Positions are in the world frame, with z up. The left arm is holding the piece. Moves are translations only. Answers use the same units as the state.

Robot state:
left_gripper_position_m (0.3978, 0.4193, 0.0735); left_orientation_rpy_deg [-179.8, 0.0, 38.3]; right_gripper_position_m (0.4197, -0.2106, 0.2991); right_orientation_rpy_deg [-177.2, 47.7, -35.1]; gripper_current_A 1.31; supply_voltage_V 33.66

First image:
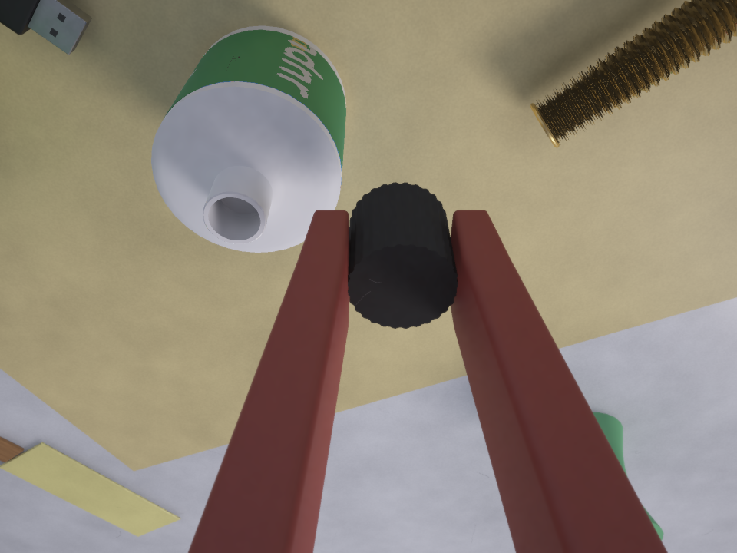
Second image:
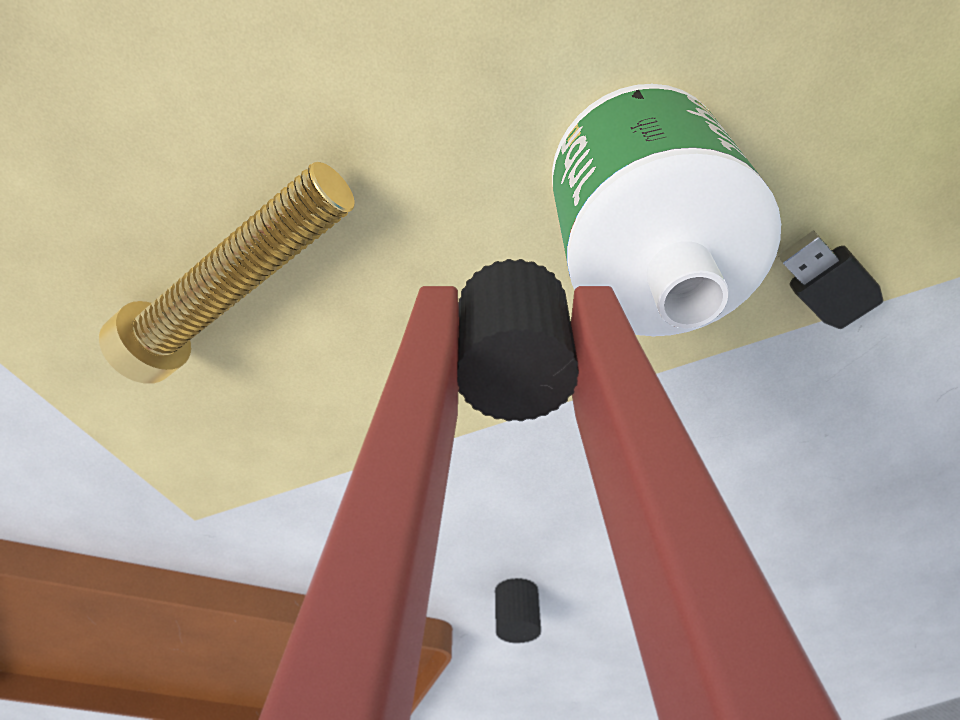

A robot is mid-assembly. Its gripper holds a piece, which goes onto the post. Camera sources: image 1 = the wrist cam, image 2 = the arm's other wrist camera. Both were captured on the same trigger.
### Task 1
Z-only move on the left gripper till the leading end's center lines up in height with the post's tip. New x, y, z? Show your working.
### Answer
Now at (0.3978, 0.4193, 0.0735)
Move by (0.0000, 0.0000, -0.0017)
x: 0.3978 + 0.0000 = 0.3978
y: 0.4193 + 0.0000 = 0.4193
z: 0.0735 - 0.0017 = 0.0718
Final answer: (0.3978, 0.4193, 0.0718)
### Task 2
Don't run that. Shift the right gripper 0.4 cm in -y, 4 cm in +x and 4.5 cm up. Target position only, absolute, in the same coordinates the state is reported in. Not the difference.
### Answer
(0.4597, -0.2146, 0.3441)
